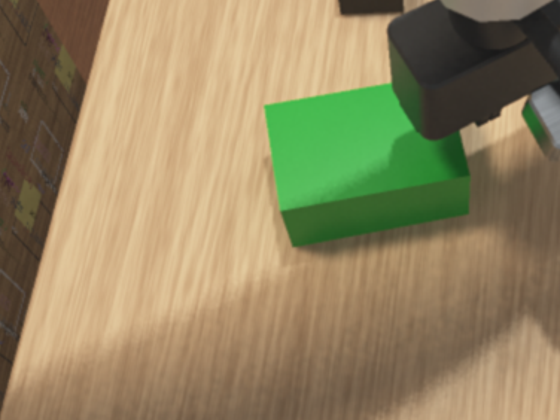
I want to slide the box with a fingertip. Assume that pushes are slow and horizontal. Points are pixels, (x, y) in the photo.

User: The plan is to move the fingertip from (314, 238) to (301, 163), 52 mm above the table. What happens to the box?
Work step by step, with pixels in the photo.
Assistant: In the photo, it goes mostly up.
The center of mass is at (368, 161). Projected to the push's height, it's at (366, 144).
The push's line passes left of the center of mass.
Pushing up, left of the center of mass, turns it clockwise.
Answer: It slides, and turns clockwise by about 25° (seen from above).
